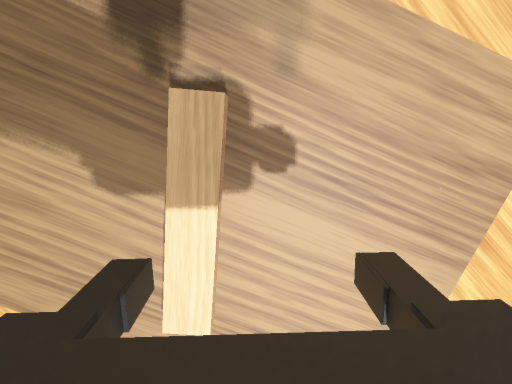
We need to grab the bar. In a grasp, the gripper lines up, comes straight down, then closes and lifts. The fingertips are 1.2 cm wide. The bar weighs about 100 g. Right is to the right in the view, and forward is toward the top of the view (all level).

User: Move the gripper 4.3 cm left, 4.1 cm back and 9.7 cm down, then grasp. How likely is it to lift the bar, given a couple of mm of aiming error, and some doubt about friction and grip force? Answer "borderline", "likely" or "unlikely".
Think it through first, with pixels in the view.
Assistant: Open fingertips: (137, 264) and (241, 261)
Their height above the table: 3.3 cm
Way in: clear.
Between the pads: nothing. They close 0.4 cm short of it.
Answer: unlikely

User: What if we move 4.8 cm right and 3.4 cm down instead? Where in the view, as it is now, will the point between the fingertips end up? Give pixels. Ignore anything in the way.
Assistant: (359, 236)

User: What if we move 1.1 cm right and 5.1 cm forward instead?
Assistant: (290, 120)
